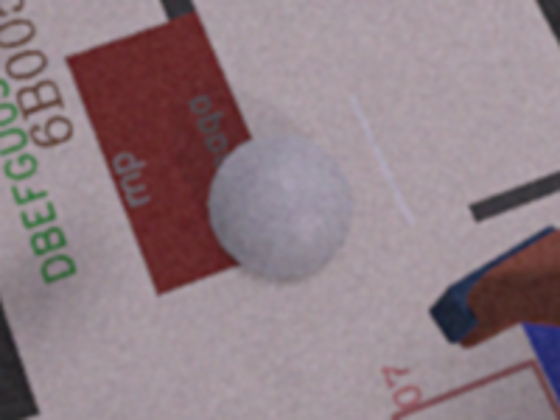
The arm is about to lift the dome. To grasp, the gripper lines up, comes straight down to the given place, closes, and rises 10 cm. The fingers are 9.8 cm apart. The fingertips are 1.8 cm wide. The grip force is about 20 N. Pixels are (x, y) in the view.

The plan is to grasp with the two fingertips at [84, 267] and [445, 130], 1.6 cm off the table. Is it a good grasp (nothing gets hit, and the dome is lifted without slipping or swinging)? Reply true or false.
false
